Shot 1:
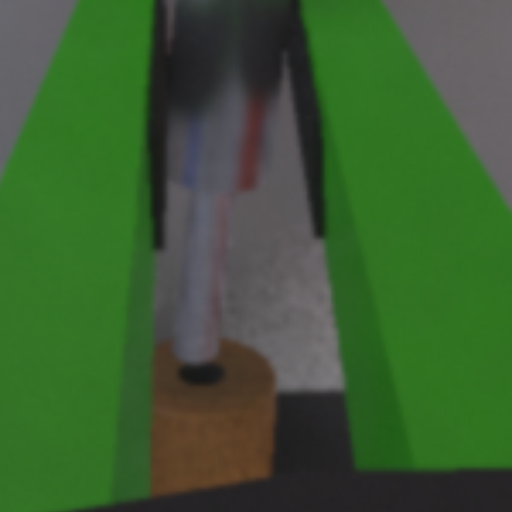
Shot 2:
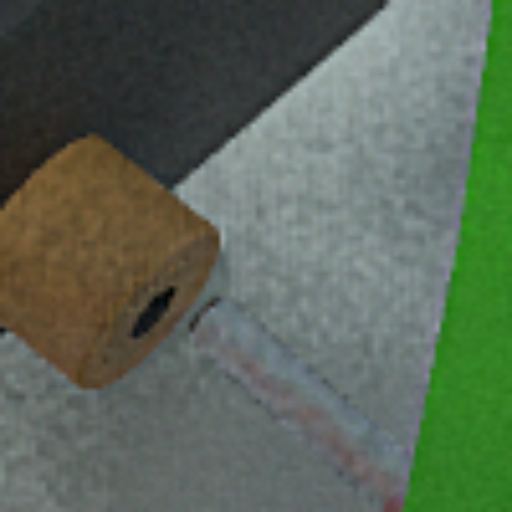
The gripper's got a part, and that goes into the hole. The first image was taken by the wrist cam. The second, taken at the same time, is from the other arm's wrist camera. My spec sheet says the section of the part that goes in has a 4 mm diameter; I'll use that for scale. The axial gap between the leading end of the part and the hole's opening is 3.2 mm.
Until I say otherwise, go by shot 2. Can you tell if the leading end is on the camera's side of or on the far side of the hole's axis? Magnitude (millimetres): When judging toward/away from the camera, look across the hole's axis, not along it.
Camera's side, 1.7 mm
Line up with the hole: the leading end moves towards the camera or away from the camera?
Away
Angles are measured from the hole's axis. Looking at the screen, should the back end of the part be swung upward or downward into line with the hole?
upward
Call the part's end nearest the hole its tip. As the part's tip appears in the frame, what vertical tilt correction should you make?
Tip tilted down
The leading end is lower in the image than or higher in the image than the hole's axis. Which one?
Higher
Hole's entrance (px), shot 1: (201, 373)
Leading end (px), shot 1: (194, 356)
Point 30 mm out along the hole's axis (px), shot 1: (216, 62)
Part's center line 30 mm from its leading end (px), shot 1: (229, 38)
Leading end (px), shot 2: (204, 314)
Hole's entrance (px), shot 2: (152, 312)
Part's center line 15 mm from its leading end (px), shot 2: (378, 467)
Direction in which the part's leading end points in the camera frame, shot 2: [-0.62, -0.64, 0.45]
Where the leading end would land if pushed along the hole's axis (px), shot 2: (166, 284)
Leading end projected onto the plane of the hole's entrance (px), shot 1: (192, 388)
